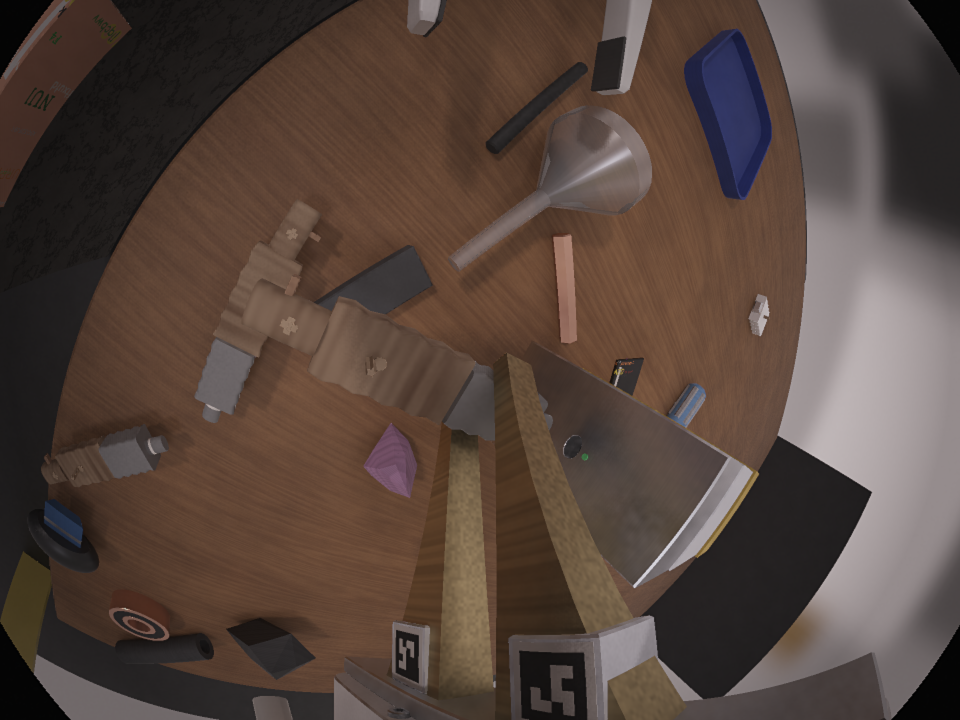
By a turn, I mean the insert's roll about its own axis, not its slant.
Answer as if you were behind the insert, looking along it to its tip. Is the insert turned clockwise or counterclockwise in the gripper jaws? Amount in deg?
Counterclockwise, 31 deg
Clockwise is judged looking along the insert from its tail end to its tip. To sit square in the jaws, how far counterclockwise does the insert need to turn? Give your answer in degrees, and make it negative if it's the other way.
-31
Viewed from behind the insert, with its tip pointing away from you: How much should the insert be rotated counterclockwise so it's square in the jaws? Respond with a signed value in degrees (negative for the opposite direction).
-31
